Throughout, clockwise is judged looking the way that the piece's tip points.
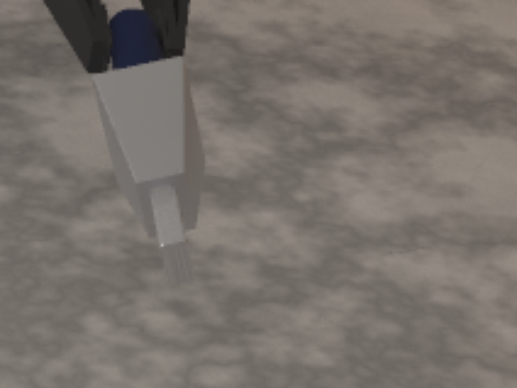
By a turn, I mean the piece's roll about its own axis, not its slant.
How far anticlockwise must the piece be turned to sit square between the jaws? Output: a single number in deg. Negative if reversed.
21

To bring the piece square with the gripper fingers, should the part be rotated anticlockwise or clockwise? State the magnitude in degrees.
anticlockwise, 21°
